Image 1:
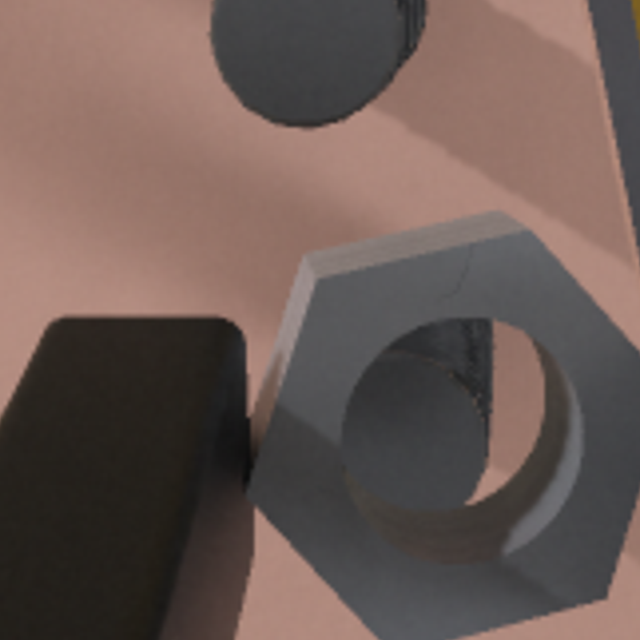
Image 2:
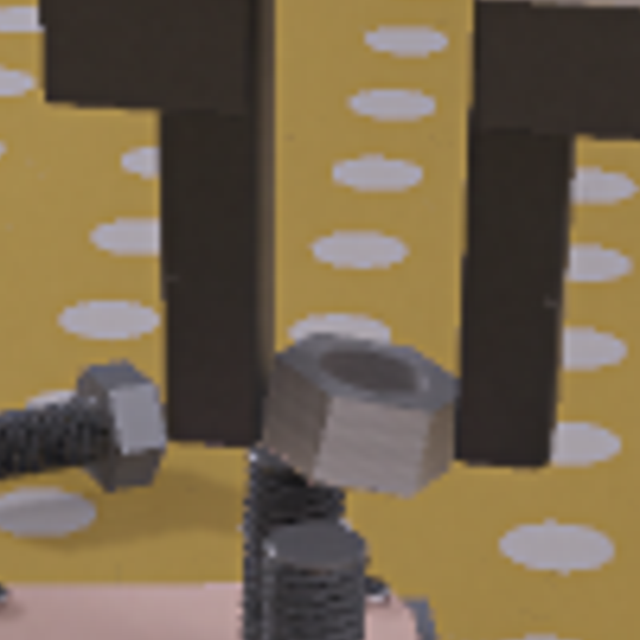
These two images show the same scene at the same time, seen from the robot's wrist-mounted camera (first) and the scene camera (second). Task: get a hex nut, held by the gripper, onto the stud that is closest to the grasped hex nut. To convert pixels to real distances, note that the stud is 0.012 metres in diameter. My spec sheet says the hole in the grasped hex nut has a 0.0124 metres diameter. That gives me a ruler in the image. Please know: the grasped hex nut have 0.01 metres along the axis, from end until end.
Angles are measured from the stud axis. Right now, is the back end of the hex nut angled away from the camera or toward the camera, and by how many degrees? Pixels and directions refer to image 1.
Toward the camera, 5 degrees

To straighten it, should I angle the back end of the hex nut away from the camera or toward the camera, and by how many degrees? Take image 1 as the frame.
Away from the camera, 5 degrees

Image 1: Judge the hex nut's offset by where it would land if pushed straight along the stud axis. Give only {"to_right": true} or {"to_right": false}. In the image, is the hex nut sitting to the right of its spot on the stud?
{"to_right": true}

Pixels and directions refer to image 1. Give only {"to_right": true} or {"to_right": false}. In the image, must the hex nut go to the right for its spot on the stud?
{"to_right": false}

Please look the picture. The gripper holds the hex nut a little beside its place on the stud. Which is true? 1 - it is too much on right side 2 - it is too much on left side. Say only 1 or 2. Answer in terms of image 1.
1

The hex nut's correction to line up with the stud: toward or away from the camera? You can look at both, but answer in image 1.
Away

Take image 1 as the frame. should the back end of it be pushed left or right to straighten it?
left
